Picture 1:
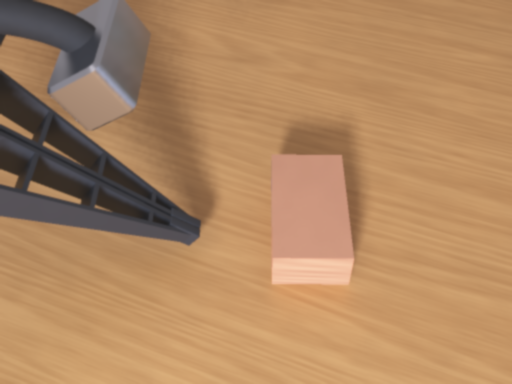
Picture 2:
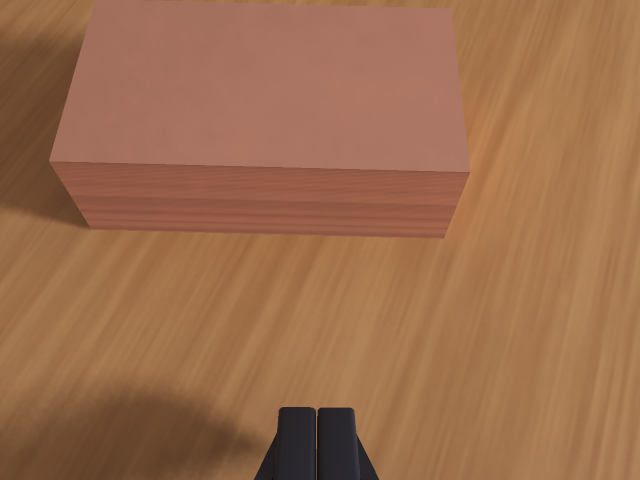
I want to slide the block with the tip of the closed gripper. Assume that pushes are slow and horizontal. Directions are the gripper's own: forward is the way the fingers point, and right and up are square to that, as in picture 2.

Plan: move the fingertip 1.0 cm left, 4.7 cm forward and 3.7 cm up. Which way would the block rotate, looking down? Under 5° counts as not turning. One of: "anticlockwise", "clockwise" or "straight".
straight
